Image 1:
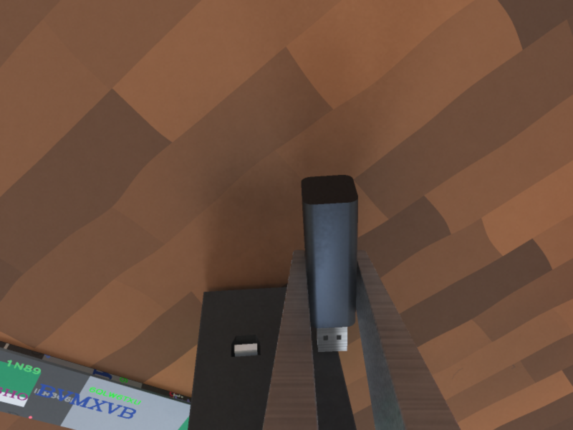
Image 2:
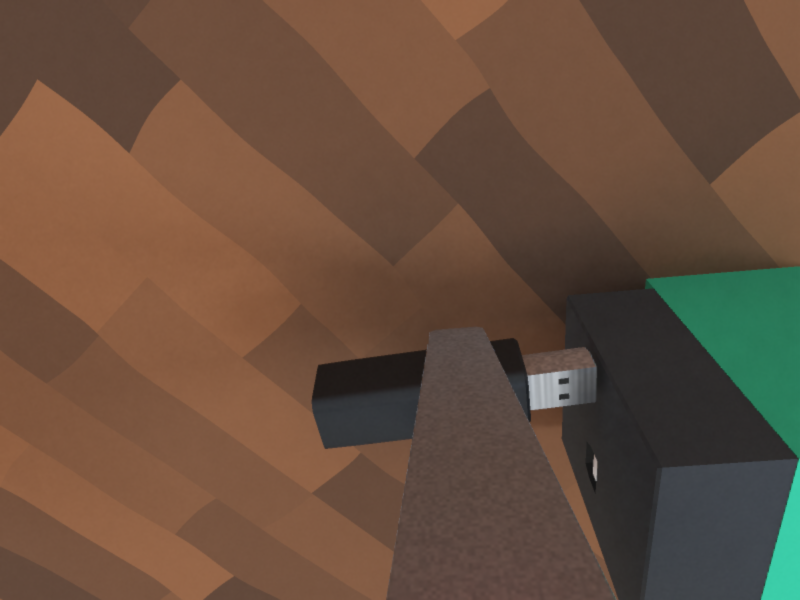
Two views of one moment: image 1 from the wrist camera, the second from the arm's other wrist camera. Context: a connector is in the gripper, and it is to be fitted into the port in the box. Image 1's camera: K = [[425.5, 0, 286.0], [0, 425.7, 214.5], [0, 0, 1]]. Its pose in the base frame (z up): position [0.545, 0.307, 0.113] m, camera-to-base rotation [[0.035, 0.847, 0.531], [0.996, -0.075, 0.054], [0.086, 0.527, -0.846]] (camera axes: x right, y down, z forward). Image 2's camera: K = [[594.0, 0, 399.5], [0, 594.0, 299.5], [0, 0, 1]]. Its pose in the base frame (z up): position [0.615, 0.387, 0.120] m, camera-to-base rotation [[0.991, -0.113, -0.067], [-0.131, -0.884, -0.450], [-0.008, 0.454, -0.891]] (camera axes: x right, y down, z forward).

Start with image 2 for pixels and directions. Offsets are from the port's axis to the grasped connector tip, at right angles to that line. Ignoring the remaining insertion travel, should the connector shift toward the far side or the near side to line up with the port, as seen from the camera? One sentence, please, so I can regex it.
It should shift toward the far side.
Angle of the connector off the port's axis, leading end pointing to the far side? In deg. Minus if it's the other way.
-3
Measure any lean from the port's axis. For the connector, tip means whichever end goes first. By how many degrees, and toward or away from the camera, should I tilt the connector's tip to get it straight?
3 degrees, away from the camera.
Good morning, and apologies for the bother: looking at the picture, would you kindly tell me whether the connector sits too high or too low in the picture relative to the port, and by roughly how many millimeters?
Too high, by 17.2 mm
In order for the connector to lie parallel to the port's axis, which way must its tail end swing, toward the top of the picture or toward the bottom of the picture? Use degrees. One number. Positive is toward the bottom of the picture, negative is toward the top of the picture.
-3
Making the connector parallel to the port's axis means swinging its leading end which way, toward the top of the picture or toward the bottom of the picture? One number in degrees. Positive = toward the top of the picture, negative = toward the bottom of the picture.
-3
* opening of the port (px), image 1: (245, 345)
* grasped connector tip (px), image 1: (331, 341)
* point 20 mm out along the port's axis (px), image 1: (241, 292)
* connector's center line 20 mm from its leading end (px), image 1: (330, 288)
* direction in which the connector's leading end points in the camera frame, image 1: [0.07, 0.85, 0.53]
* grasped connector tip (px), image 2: (591, 371)
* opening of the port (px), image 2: (591, 465)
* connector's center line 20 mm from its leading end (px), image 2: (479, 385)
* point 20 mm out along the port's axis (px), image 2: (490, 471)
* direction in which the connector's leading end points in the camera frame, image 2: [0.99, -0.14, -0.08]
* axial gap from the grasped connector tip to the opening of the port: 1.8 mm
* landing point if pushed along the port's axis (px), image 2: (601, 370)
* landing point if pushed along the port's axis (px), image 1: (331, 345)
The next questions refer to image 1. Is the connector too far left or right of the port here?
right
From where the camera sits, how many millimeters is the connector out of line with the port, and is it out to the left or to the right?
24.3 mm, to the right
